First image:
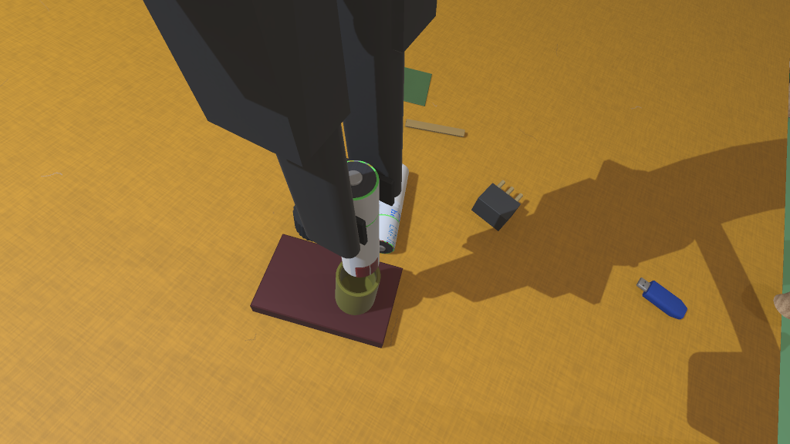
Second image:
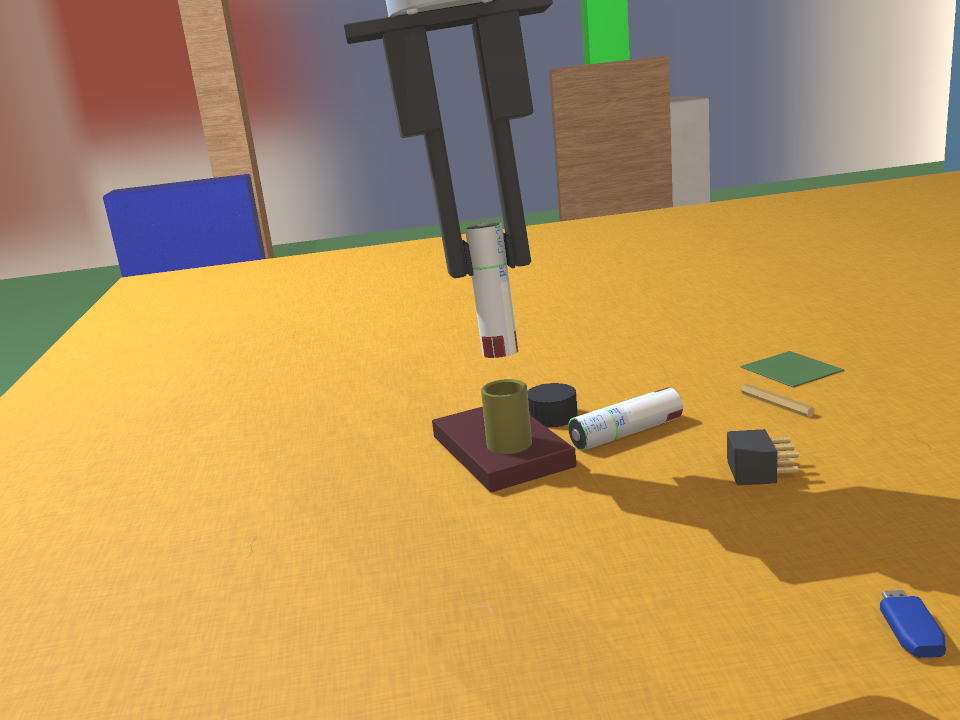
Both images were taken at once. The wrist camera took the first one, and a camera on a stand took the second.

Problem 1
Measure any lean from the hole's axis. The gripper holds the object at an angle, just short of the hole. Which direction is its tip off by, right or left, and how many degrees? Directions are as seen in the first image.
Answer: Right, 6 degrees
